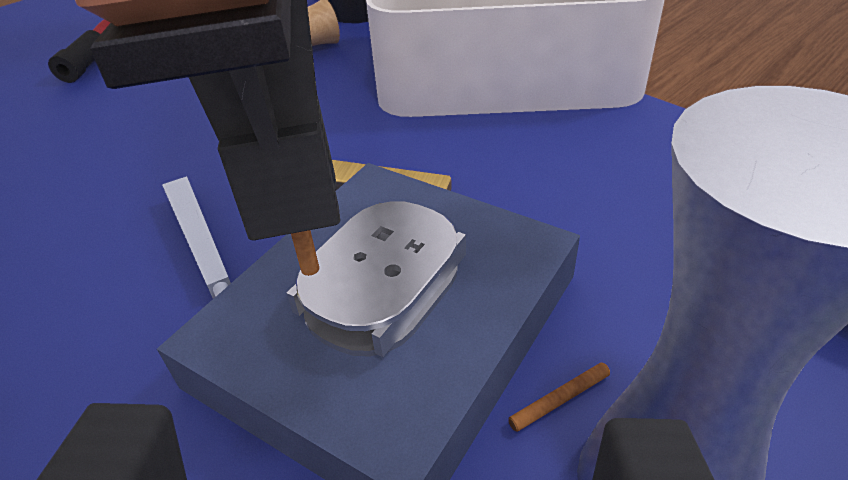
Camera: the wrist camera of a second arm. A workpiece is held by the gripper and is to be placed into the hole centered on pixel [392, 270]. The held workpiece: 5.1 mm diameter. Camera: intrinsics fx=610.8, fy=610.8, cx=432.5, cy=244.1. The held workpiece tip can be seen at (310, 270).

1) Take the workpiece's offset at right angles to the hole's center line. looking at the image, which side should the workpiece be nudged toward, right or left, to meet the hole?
right

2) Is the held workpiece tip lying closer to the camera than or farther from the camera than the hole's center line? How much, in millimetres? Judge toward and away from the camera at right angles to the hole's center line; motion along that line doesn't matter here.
Closer, 13.6 mm

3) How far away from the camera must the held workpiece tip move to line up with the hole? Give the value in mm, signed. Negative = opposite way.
13.6

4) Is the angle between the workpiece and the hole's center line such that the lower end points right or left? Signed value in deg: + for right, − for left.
0

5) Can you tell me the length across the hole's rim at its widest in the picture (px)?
17 px

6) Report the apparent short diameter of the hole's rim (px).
12 px

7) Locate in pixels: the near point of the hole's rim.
(394, 276)

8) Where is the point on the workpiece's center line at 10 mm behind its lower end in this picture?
(303, 244)

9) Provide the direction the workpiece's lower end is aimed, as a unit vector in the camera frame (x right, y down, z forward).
[0.04, 0.72, 0.69]

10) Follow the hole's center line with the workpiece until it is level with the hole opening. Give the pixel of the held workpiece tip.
(322, 316)

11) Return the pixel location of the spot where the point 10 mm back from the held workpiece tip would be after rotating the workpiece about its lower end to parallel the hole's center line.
(303, 243)
